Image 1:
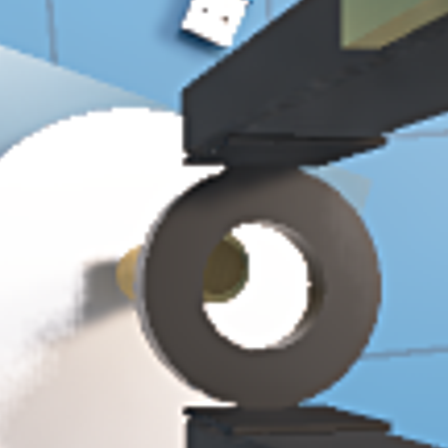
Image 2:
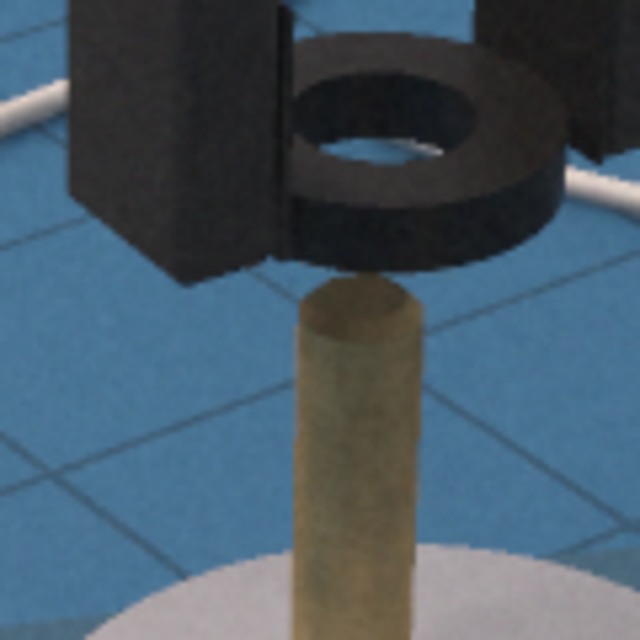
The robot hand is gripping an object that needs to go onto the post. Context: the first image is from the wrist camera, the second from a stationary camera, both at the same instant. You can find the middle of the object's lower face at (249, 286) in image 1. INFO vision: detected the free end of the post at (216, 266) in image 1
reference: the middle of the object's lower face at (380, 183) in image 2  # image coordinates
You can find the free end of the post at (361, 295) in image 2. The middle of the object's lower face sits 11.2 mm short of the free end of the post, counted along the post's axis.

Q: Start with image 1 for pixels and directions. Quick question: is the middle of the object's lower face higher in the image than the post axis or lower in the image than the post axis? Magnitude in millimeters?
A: lower, 4 mm
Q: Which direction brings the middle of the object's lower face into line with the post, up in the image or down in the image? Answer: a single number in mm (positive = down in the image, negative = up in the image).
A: -4
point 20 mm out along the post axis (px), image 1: (251, 262)
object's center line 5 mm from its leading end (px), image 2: (382, 140)
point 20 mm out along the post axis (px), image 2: (367, 125)
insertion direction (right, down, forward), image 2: [-0.02, 0.83, 0.55]
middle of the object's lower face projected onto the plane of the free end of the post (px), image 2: (377, 277)
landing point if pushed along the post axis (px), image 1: (230, 287)
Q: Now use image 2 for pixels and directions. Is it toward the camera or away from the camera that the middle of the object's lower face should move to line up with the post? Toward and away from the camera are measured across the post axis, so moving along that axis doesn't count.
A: toward
